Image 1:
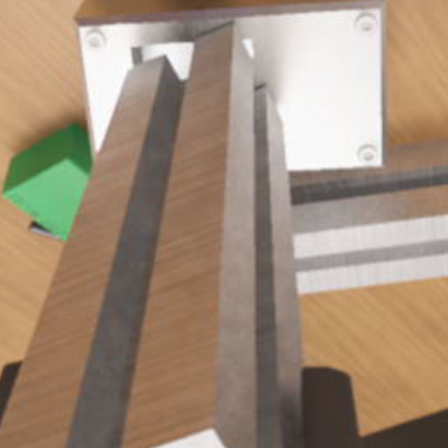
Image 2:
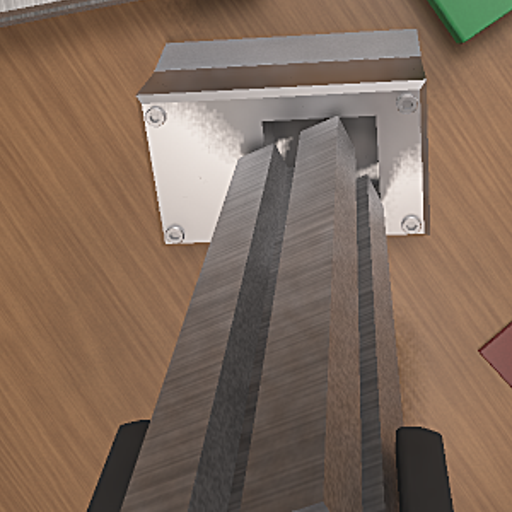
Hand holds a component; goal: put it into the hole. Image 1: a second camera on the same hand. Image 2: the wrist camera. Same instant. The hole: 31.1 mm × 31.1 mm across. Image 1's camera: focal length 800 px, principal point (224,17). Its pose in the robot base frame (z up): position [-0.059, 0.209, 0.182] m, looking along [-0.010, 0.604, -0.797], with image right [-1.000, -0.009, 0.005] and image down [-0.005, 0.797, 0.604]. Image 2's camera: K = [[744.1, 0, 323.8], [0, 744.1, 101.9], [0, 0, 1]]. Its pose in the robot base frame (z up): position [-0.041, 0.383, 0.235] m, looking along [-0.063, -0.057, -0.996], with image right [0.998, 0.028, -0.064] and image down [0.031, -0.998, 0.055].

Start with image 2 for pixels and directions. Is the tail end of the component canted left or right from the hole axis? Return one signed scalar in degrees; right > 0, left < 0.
1
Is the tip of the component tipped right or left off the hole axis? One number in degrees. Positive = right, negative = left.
-1
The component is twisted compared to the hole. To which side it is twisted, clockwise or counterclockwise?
Counterclockwise
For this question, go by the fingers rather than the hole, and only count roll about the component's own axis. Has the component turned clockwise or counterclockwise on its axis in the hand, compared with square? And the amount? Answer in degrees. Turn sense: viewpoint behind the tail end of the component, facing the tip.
counterclockwise, 26 degrees
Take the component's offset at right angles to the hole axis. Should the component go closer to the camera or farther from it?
Closer
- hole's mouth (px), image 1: (195,98)
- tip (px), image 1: (206,95)
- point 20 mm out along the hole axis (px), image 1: (190,134)
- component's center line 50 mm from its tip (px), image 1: (192,206)
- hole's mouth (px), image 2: (322,170)
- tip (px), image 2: (311,182)
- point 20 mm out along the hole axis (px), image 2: (319,204)
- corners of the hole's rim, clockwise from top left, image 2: (261,121), (376,115), (381,216), (272,221)
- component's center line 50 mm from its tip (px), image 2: (300,287)
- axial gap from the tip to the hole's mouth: 3.2 mm
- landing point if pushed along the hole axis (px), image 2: (312,177)
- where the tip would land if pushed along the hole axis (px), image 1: (206,90)
